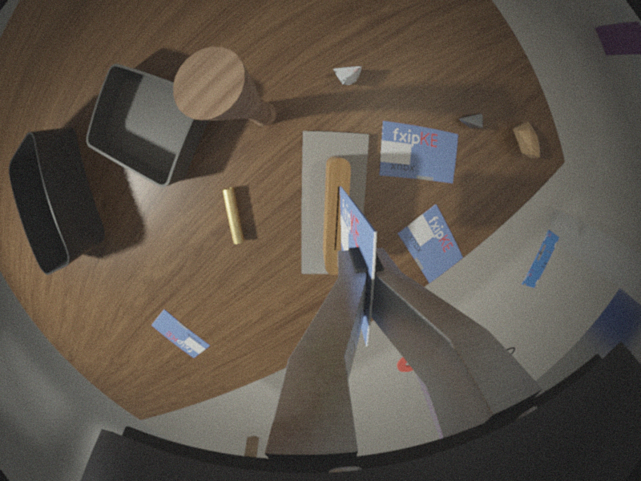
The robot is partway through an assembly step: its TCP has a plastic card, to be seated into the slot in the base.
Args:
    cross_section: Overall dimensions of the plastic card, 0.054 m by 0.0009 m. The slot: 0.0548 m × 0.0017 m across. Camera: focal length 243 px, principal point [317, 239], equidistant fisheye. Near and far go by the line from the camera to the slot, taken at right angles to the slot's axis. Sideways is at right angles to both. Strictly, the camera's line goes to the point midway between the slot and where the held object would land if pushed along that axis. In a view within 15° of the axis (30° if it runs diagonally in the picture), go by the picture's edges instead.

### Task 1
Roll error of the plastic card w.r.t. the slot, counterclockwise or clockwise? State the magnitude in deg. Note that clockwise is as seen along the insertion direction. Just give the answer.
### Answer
counterclockwise, 5 degrees
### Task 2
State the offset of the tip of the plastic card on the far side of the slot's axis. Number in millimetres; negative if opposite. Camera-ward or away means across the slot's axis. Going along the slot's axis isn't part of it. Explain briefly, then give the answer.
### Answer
Tip at [341, 224], slot at [337, 219]
Gap along the axis ≈ 29.5 mm
Pushed straight in, it lands at [337, 212]
Its miss has a component of 6.7 px toward the camera
Scale that way ≈ 1.17 px/mm
Offset = 6.7 / 1.17 = 5.7 mm
Answer: -5.7
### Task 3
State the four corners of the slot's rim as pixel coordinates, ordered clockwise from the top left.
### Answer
[337, 187], [339, 187], [336, 249], [334, 249]
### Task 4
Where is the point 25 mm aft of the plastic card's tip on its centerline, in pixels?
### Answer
[347, 237]
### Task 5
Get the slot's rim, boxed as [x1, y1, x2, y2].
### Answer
[334, 187, 339, 249]
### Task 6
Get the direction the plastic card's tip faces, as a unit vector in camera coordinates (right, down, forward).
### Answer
[-0.04, -0.39, 0.92]
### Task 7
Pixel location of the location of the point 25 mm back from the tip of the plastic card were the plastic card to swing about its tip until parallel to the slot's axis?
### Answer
[346, 237]
